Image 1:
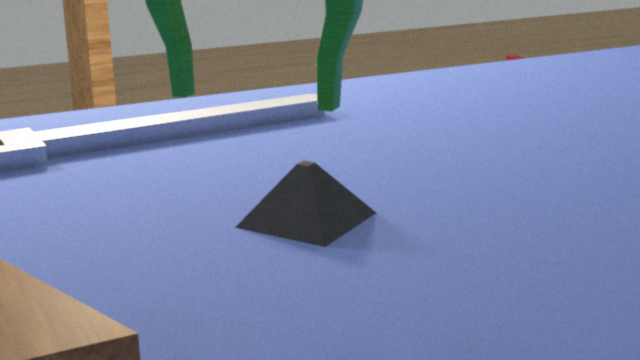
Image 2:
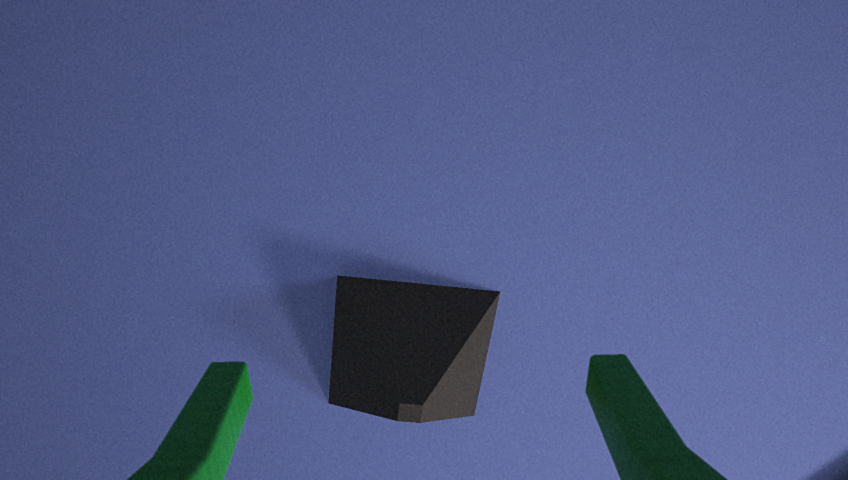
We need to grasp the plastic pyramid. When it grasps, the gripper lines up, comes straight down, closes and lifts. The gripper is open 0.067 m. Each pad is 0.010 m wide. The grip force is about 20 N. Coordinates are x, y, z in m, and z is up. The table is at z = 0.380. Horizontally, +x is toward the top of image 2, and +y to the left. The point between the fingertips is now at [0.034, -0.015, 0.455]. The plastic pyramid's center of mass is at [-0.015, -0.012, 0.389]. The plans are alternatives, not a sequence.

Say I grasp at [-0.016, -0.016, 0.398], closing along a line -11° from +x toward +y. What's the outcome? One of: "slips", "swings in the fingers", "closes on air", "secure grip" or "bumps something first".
slips

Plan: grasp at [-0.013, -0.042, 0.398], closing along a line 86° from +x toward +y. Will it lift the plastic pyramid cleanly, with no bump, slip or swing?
No

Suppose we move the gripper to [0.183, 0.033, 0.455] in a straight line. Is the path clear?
Yes
